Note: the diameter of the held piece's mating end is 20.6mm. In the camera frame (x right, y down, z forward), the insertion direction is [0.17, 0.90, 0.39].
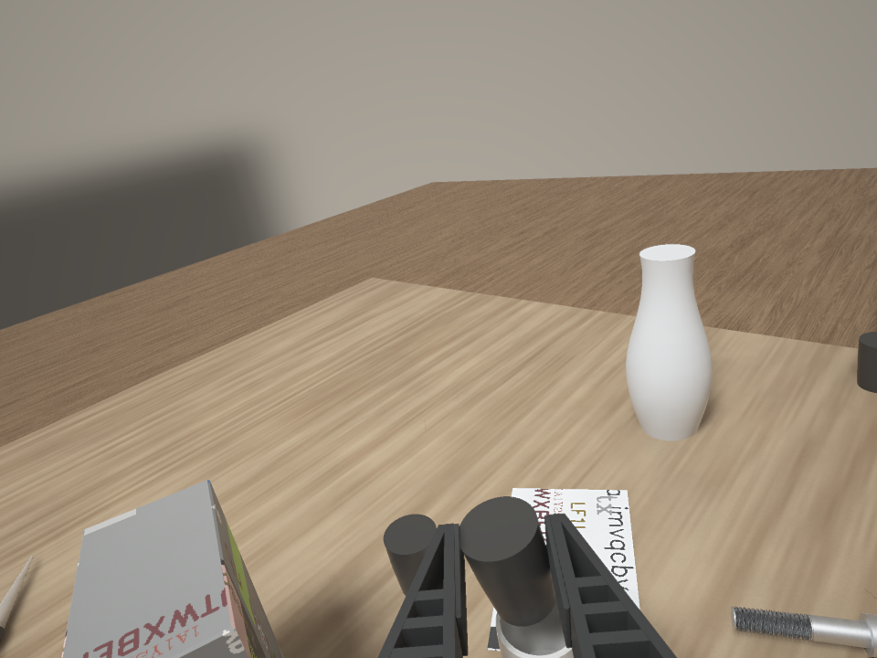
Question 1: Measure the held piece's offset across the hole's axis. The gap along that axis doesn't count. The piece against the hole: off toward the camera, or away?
away
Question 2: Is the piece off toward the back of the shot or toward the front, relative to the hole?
Toward the back
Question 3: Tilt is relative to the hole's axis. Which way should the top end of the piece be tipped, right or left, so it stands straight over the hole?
It should be tipped right.
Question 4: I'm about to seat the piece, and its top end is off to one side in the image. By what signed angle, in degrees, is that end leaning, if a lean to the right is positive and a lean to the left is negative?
-9.7°
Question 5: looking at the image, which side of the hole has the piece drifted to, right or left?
left
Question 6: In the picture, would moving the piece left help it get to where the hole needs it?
No
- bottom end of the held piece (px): [525, 596]
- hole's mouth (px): [537, 619]
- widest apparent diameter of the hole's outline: 77 px
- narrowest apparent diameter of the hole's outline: 67 px
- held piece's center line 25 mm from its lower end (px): [499, 533]
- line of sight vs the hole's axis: 38.3°
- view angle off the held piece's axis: 40.2°
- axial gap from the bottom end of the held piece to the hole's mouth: 6.2 mm
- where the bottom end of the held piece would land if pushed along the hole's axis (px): [527, 612]
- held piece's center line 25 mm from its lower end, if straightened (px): [515, 528]
